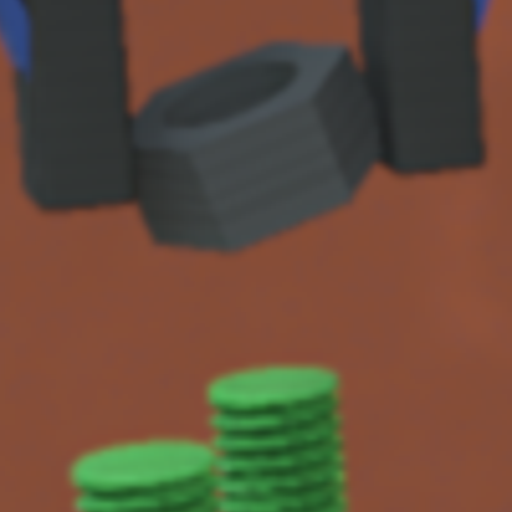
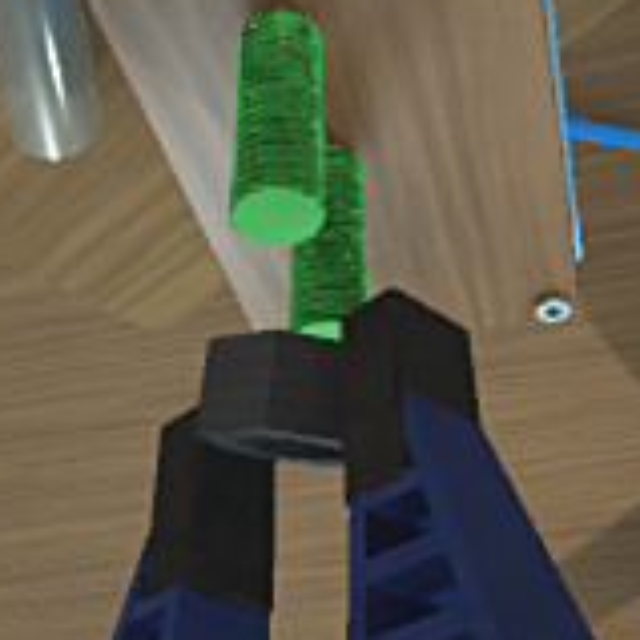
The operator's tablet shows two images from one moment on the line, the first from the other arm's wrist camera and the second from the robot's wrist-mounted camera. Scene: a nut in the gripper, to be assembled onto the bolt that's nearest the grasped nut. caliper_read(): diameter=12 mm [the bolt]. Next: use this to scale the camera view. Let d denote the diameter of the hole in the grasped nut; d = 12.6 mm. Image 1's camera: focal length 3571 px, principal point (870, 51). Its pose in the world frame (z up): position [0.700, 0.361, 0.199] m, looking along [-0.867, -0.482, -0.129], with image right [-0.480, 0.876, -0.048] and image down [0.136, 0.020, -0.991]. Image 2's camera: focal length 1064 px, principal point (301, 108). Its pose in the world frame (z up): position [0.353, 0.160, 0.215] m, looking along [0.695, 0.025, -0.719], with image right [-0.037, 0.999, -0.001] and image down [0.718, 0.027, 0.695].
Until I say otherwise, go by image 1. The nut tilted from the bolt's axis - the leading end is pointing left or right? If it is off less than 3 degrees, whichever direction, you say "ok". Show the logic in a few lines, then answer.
Leading end at (273, 196)
10 mm back along its center line: (231, 96)
If it were straight, that would be at (265, 83)
The difference has a component of 34.4 px left
At about 11.66 px/mm, that's 34.4 / 11.66 = 3.0 mm
Its tail end leans asin(3.0 / 10) = 17° that way, so its leading end points right
Final answer: Right

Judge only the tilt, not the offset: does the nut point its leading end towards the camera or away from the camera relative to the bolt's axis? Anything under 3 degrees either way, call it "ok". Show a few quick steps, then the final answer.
If it were straight, the nut would be seen about 81° from end-on
It's seen about 70° from end-on
Its tail end leans 81 - 70 = 11° towards the camera, so its leading end points away from the camera
Final answer: Away

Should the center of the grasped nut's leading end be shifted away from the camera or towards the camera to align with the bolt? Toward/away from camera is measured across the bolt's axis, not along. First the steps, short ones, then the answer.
Image 1: leading end at (273, 196), bolt at (273, 381)
Image 2: leading end at (305, 355), bolt at (276, 218)
Let g be the gap along the axis, d the offset away from image 1's camera, and s the offset to the right in image 1
s ≈ 1.1 mm
In image 1 it looks 16.2 mm out along the axis: 0.98 g + 0.21 d = 16.2
In image 2 it looks 15.2 mm out along the axis: 0.77 g - 0.5 d - 0.4 s = 15.2
Solving: g = 17.5 mm, d = -4.4 mm
Final answer: Away

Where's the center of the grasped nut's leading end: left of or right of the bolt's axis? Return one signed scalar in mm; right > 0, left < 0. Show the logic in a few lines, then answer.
Leading end at (273, 196), bolt at (273, 381)
Gap along the axis ≈ 17.5 mm
Pushed straight on, it lands at (286, 391)
Its miss has a component of 12.2 px right
Scale that way ≈ 11.41 px/mm
Offset = 12.2 / 11.41 = 1.1 mm
Final answer: 1.1
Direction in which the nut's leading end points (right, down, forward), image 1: [0.30, 0.88, 0.36]
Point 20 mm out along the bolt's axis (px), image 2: (273, 360)
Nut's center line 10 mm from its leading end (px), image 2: (294, 447)
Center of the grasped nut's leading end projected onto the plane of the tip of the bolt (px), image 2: (305, 233)

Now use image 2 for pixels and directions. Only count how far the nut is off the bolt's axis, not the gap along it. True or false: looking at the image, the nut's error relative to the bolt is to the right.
True
